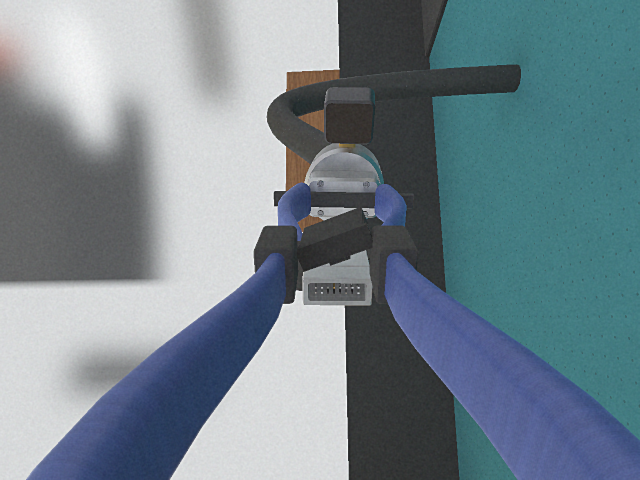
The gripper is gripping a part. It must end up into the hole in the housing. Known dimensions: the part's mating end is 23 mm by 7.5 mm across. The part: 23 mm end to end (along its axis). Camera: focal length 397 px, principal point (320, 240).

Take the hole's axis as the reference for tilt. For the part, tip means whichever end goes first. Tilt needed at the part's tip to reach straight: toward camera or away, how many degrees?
Toward, 2°

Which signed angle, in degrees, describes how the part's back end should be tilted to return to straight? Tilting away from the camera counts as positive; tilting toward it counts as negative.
+2°

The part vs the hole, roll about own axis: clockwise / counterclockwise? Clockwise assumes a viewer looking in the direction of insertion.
counterclockwise

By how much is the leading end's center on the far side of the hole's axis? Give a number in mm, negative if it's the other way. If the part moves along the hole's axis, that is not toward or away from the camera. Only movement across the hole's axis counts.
-30

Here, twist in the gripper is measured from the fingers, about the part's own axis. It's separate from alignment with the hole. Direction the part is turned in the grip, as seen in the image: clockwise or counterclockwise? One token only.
counterclockwise

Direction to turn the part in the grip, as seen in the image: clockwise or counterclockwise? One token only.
clockwise
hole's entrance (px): (337, 292)
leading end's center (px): (335, 226)
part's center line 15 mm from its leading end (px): (334, 240)
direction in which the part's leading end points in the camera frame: [0.06, -0.34, 0.94]
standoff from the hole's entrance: 3 mm
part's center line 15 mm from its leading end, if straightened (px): (336, 241)
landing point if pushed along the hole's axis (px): (335, 223)
